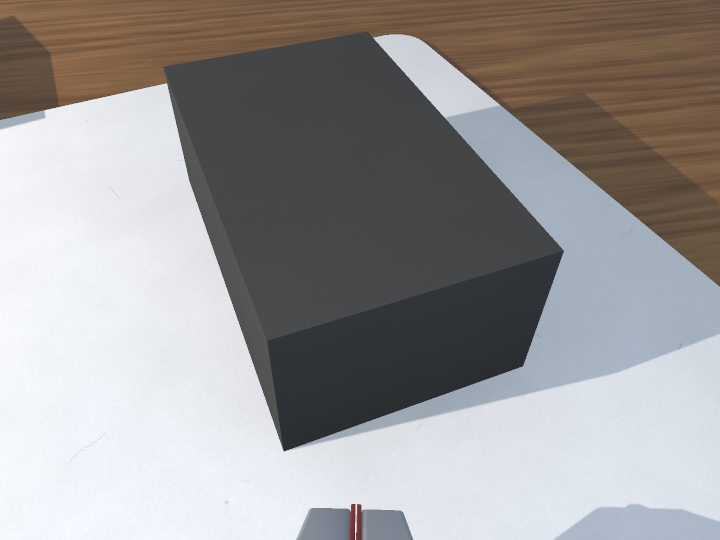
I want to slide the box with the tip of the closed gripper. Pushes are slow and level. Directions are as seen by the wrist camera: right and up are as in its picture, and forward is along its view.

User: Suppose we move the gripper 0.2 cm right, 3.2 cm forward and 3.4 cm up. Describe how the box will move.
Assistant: It slides along with almost no turn.

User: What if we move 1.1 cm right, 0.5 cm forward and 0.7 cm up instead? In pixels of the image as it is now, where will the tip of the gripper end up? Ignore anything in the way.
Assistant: [420, 473]
